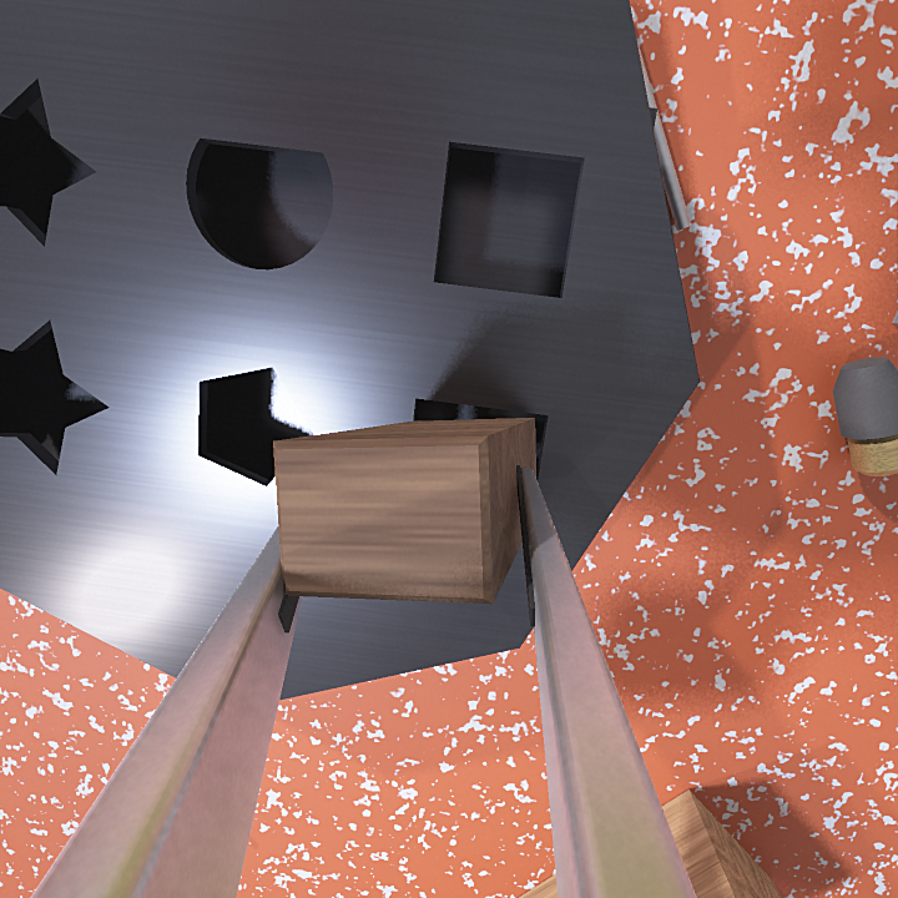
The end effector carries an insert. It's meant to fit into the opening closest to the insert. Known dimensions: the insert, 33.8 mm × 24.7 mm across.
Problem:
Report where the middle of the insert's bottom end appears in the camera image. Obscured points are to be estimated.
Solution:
x=474, y=464

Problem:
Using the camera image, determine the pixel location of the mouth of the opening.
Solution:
x=475, y=455

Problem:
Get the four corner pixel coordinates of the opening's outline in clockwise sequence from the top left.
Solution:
x=415, y=398, x=548, y=415, x=532, y=510, x=405, y=493

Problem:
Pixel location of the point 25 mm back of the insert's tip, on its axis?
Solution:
x=453, y=476

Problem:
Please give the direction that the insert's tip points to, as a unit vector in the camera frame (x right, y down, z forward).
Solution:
[0.23, -0.10, 0.97]

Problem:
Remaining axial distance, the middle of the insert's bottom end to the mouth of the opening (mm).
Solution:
Hard to tell from nearly end-on: roughly 0 to 9 mm. A side view would settle it.

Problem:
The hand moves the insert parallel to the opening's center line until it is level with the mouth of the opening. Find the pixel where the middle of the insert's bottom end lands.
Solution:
x=474, y=459

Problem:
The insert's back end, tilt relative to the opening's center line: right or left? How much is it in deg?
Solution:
10.0 deg left

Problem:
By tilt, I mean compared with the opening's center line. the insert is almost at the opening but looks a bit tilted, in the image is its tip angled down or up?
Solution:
its tip is angled down.

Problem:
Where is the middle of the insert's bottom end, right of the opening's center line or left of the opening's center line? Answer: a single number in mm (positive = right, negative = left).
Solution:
-0.2

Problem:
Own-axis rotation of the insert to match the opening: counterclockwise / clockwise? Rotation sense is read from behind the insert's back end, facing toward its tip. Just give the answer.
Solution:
clockwise
